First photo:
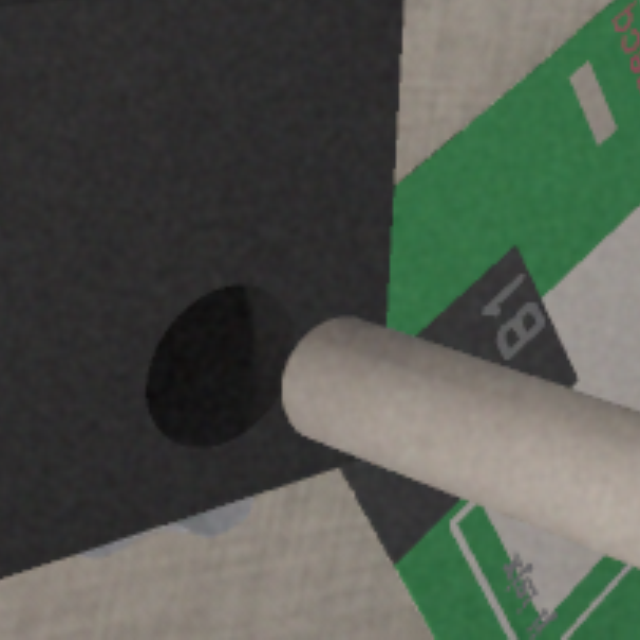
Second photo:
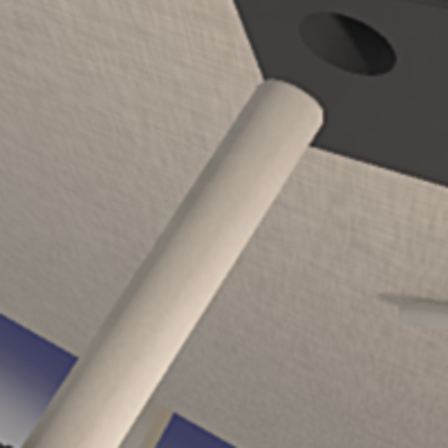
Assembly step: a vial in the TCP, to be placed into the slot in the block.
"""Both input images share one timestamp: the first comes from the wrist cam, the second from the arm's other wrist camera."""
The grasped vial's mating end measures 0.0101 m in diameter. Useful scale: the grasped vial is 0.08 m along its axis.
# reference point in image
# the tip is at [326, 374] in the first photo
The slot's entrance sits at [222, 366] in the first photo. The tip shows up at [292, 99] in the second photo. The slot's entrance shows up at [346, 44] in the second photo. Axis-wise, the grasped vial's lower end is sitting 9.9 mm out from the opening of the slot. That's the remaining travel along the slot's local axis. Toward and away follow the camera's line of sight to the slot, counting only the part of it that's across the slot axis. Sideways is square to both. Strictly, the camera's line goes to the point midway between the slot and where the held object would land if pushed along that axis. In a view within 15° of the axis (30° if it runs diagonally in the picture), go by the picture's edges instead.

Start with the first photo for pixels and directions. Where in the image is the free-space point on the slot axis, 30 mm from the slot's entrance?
[432, 489]
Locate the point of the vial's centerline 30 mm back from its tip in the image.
[583, 468]
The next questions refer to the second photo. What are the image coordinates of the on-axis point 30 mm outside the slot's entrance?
[249, 221]
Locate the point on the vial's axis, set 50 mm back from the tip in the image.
[96, 404]
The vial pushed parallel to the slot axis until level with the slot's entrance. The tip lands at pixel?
[323, 45]
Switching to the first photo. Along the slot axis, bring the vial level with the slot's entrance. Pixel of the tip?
[262, 338]
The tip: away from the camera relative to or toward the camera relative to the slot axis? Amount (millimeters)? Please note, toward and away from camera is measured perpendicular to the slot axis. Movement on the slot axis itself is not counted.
Away, 2 mm
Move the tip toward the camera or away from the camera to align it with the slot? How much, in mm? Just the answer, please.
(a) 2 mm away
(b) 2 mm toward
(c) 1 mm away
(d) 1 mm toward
b
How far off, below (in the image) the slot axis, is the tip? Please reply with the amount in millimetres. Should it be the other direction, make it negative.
-3
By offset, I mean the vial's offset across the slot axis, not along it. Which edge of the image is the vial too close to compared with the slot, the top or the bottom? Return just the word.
top
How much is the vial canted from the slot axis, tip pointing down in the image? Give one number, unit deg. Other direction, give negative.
6
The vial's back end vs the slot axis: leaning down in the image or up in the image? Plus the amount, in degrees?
Up, 6°
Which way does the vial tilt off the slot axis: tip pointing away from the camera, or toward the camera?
Toward
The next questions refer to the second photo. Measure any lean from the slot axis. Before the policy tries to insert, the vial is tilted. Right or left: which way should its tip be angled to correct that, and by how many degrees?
Left, 3 degrees
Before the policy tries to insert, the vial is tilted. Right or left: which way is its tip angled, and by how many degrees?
Right, 3 degrees
